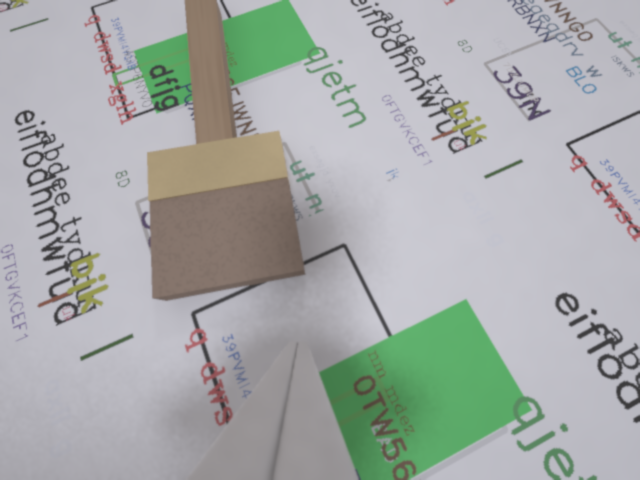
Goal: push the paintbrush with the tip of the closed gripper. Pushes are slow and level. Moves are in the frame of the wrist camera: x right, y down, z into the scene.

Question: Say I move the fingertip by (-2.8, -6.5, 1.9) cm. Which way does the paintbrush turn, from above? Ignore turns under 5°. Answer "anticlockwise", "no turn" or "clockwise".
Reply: no turn
